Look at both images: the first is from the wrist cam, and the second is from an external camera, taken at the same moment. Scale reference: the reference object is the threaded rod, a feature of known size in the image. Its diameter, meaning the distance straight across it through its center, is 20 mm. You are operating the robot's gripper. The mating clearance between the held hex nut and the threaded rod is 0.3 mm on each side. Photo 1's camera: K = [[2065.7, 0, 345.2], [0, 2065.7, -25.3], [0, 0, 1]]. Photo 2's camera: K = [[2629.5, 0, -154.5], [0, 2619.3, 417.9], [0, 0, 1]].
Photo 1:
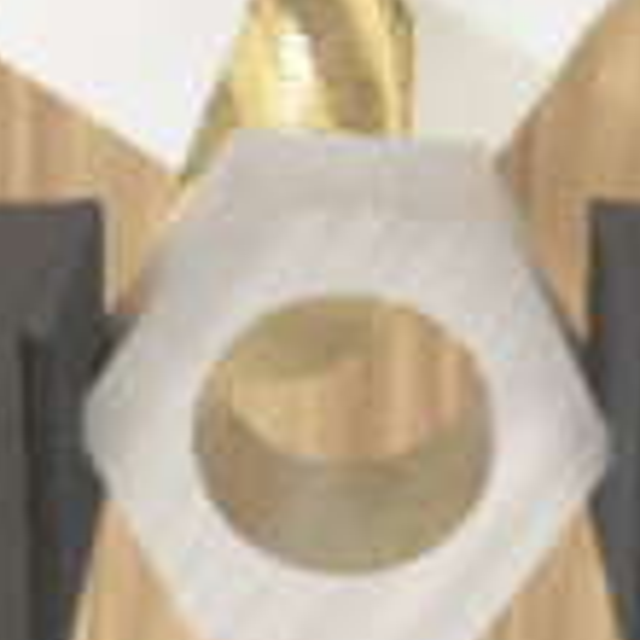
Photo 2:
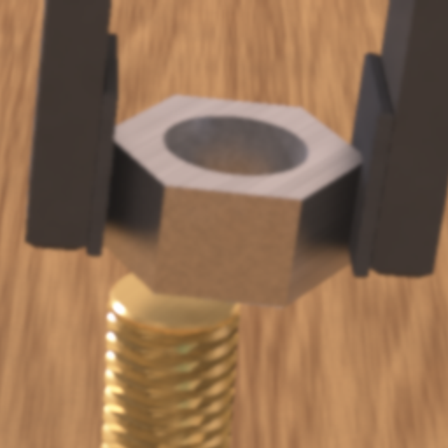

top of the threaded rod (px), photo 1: [272, 275]
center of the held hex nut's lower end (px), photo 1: [345, 337]
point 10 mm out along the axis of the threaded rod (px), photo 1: [261, 327]
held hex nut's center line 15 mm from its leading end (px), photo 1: [345, 423]
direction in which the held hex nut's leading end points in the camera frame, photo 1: [0.00, -0.22, 0.98]
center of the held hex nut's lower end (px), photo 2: [221, 251]
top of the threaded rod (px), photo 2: [175, 294]
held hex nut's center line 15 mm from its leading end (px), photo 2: [234, 157]
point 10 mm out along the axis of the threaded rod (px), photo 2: [179, 234]
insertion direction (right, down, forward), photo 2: [0.01, 0.85, 0.52]
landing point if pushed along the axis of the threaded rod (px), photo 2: [217, 301]
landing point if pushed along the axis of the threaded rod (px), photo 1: [351, 295]

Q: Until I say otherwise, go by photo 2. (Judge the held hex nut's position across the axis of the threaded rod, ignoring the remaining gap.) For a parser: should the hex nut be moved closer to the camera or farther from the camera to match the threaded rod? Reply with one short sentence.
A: It should be moved farther from the camera.

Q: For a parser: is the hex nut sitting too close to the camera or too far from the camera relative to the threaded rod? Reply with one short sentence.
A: It is too close to the camera.

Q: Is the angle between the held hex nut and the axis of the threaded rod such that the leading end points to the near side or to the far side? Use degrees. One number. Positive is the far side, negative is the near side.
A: -1

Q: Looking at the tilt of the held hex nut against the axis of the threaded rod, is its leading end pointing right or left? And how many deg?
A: left, 3 degrees

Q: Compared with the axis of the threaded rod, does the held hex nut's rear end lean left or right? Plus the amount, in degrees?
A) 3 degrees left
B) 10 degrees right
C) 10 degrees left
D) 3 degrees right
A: D

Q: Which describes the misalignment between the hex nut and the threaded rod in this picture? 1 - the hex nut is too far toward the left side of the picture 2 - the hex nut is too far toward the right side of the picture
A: 2

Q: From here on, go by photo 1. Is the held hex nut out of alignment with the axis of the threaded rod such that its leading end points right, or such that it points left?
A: left

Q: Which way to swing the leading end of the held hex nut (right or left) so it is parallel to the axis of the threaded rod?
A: right
